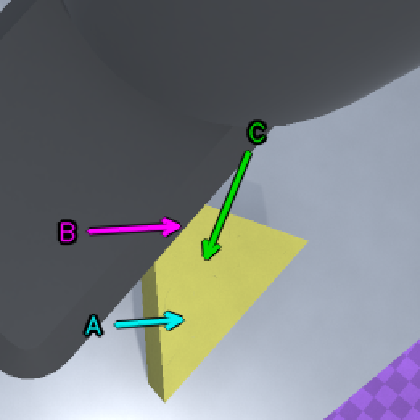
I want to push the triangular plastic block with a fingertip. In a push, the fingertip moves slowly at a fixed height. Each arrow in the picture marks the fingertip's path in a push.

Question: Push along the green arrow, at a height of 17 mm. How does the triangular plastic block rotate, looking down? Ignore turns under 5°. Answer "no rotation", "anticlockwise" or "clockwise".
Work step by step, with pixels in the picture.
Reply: The push goes from (248, 153) to (206, 256).
In the picture, it goes mostly down.
The center of mass is at (195, 274).
The push's line passes through the center of mass.
Pushing down, through the center of mass, slides it with almost no turn.
Answer: no rotation
